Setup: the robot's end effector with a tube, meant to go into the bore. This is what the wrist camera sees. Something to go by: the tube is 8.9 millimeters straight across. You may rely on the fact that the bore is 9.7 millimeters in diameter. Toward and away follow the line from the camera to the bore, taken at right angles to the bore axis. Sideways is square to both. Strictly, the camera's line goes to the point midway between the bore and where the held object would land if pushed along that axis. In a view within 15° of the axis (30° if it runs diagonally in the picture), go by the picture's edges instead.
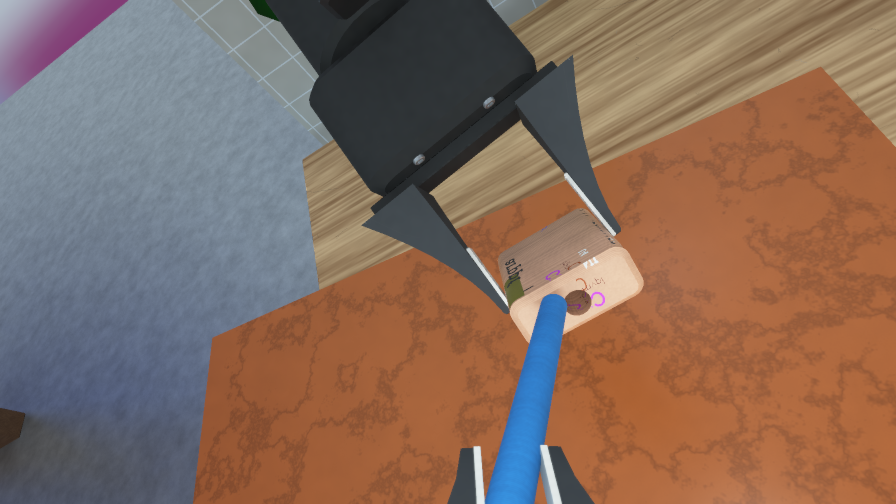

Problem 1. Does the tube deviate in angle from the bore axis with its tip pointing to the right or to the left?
right
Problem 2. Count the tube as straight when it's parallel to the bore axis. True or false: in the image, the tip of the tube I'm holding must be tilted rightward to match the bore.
False
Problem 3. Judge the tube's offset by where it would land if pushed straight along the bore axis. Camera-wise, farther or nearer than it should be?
Nearer
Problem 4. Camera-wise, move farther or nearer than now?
Farther
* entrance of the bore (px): (577,302)
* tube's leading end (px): (553,305)
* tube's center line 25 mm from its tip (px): (545,340)
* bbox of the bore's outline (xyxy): [563, 290, 591, 315]
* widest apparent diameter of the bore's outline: 29 px
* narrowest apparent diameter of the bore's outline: 25 px
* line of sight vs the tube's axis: 25 degrees
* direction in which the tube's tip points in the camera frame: [0.27, -0.32, 0.91]
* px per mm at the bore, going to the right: 2.9
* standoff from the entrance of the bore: 4 mm
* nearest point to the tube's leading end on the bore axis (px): (579,307)
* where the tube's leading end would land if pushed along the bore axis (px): (551,301)
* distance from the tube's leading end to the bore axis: 9 mm
